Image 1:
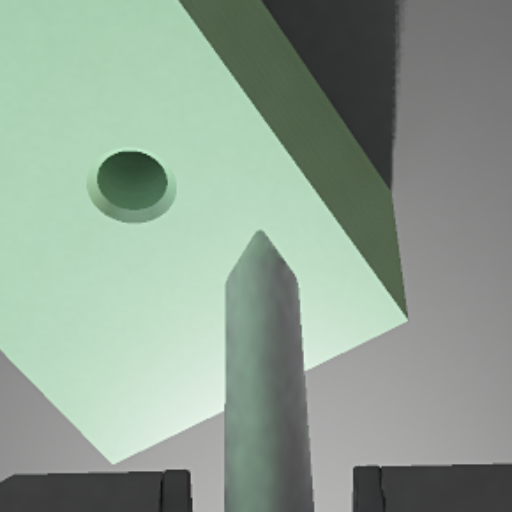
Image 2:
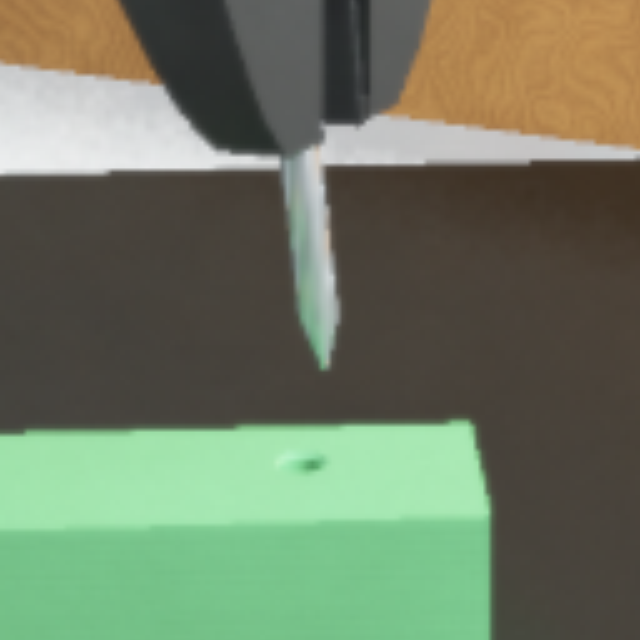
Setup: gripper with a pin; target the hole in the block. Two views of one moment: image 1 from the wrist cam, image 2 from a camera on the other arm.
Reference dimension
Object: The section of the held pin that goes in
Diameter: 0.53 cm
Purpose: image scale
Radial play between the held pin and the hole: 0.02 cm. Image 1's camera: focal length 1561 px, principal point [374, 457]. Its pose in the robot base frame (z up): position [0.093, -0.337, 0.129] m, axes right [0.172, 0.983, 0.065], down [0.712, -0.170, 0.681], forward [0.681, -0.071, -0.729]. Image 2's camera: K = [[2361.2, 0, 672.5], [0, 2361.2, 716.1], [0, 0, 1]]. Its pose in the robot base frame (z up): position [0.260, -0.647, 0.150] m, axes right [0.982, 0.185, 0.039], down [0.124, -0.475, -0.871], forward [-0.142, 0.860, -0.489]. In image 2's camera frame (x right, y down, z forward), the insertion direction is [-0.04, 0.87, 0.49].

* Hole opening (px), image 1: [131, 186]
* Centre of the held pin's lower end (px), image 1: [260, 234]
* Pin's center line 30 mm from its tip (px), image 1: [268, 479]
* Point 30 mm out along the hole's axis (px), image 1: [110, 434]
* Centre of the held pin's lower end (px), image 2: [324, 369]
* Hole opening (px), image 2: [301, 461]
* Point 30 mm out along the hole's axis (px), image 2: [292, 249]
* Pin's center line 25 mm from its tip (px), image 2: [304, 190]
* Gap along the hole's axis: 9.6 mm
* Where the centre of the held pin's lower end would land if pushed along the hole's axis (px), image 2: [327, 433]
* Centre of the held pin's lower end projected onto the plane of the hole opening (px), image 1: [258, 165]
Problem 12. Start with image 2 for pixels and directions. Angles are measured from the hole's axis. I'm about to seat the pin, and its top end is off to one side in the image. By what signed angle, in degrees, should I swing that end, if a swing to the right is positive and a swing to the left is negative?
4°
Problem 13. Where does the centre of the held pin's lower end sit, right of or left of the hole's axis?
Right
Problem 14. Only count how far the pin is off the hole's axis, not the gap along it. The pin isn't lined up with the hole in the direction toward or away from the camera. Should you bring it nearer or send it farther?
Nearer
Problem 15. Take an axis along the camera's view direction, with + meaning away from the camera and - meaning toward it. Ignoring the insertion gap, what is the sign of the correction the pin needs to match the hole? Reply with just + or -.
-
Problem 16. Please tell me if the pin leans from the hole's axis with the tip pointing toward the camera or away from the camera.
Toward
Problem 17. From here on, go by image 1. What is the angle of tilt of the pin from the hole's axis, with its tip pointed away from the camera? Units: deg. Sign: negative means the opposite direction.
5
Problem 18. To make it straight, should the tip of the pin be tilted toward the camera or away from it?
The tip should be tilted 5° toward the camera.
